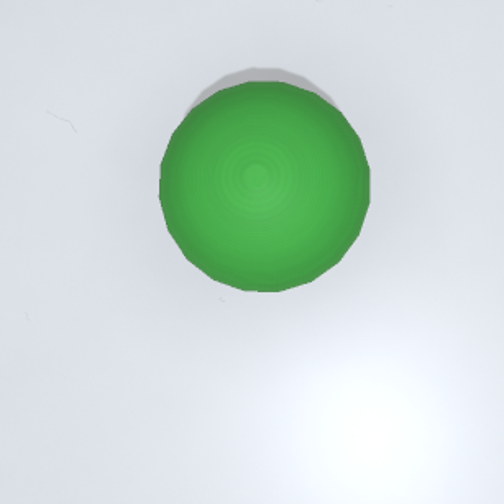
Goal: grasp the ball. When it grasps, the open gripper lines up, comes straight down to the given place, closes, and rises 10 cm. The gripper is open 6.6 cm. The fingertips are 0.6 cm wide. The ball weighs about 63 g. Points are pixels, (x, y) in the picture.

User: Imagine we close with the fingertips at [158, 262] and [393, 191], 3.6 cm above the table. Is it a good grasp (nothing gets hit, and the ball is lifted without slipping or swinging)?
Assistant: Yes
